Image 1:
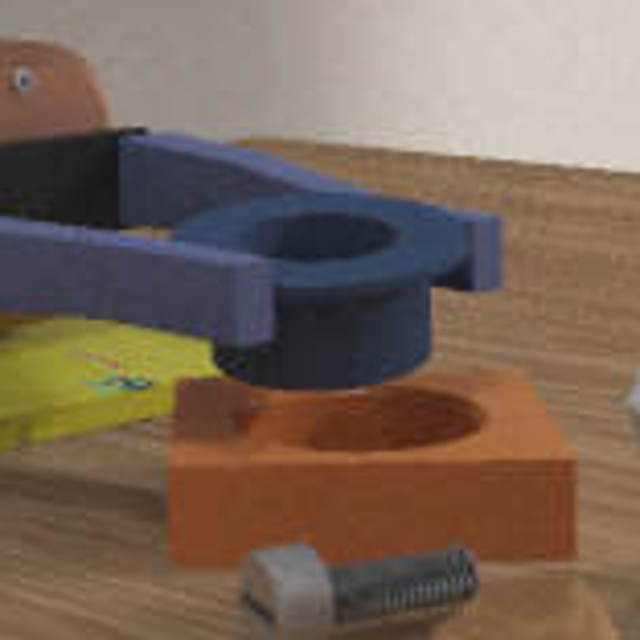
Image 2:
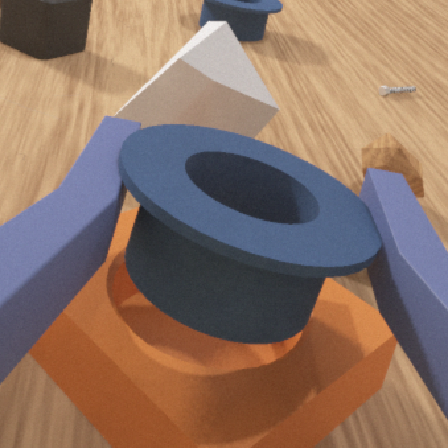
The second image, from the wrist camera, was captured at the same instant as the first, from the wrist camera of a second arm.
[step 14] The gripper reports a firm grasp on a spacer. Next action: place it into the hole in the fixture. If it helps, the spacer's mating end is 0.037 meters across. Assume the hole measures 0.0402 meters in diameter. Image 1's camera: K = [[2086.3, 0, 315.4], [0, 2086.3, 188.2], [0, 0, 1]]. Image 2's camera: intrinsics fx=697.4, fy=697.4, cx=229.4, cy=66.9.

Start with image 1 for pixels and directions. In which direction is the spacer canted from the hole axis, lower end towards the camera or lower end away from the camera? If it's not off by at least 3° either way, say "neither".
away
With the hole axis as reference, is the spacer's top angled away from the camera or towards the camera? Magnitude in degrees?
towards, 8°
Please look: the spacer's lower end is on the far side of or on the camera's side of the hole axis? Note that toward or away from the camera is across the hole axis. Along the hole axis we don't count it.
far side
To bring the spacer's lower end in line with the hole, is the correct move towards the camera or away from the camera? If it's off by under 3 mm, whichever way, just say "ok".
towards
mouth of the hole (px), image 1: (358, 416)
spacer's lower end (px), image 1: (321, 350)
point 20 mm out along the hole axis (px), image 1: (358, 297)
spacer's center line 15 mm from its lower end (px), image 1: (319, 265)
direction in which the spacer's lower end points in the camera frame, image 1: [0.03, 0.96, 0.28]
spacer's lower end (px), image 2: (218, 276)
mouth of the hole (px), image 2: (211, 290)
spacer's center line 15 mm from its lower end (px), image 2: (244, 208)
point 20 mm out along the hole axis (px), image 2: (231, 207)
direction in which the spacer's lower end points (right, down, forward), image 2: [-0.32, 0.92, 0.24]
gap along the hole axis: 9.7 mm
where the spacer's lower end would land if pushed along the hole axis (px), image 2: (208, 317)
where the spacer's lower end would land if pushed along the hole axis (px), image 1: (322, 406)
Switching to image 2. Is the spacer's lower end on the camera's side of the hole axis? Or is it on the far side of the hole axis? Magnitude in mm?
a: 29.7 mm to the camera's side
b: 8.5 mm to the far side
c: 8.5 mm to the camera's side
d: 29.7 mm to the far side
c
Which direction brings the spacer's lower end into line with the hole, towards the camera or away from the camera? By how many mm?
away, 8.5 mm
